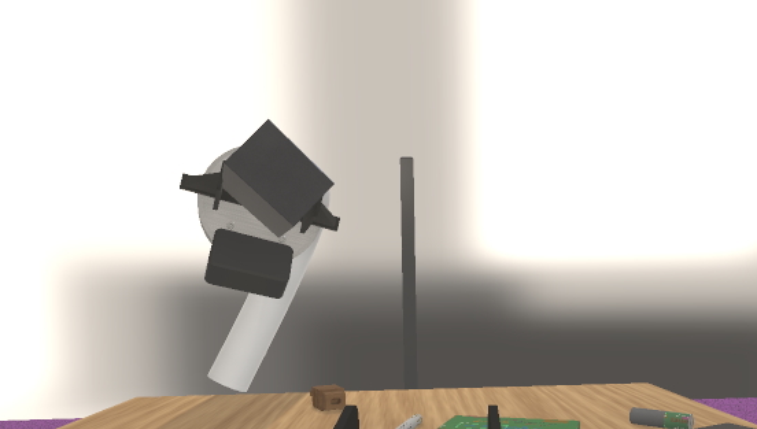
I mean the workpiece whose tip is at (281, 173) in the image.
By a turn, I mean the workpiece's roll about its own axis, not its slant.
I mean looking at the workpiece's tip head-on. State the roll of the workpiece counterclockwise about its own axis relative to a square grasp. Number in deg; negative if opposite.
-29
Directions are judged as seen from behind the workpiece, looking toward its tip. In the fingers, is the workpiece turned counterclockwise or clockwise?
Counterclockwise
